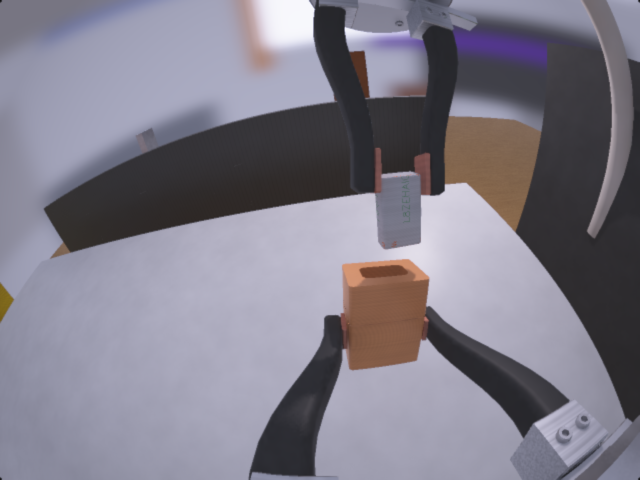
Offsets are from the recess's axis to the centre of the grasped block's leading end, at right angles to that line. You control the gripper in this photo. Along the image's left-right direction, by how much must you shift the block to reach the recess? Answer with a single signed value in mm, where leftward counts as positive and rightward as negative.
+7 mm
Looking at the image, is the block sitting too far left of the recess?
No
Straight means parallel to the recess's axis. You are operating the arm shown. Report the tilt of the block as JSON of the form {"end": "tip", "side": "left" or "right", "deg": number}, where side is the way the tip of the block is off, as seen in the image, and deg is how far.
{"end": "tip", "side": "right", "deg": 2}
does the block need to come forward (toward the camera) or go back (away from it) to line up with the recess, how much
forward, 6 mm
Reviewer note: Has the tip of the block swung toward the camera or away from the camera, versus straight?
The tip has swung 9° away from the camera.
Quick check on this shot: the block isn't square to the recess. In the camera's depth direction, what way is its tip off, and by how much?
Away from the camera, 9°
